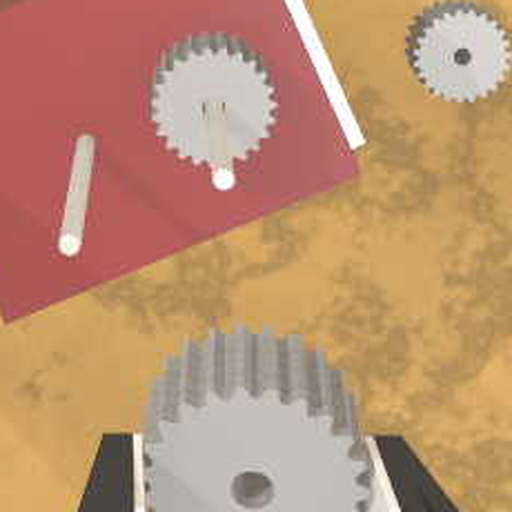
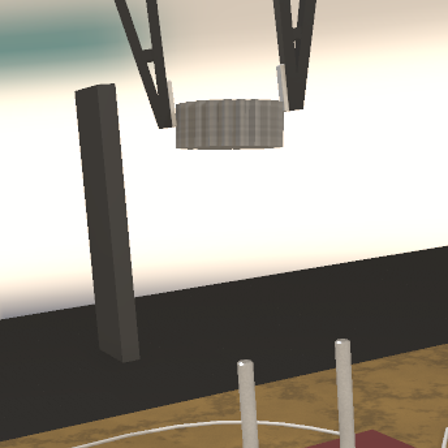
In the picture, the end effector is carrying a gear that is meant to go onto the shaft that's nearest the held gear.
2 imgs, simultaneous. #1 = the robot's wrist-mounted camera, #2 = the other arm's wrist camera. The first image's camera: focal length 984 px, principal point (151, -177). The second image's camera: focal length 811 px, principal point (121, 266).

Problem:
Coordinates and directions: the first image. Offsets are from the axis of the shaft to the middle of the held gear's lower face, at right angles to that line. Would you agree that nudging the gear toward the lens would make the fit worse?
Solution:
No

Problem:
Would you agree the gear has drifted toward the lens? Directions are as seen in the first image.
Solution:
No

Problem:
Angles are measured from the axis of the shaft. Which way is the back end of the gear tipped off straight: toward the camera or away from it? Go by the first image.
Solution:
The back end is tipped away from the camera.

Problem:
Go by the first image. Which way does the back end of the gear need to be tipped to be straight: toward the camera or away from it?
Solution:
The back end needs to be tipped toward the camera.

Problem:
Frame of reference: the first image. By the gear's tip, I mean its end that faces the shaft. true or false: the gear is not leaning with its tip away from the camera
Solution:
true

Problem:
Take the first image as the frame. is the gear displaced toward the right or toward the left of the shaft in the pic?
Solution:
toward the left

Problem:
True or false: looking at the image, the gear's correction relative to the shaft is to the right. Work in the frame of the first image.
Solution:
True

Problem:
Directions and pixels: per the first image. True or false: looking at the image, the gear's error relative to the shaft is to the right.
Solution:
False

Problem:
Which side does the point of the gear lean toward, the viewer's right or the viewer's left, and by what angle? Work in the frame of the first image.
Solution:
The viewer's right, 5°

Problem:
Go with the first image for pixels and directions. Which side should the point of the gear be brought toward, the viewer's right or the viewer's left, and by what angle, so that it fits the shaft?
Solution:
The viewer's left, 5°
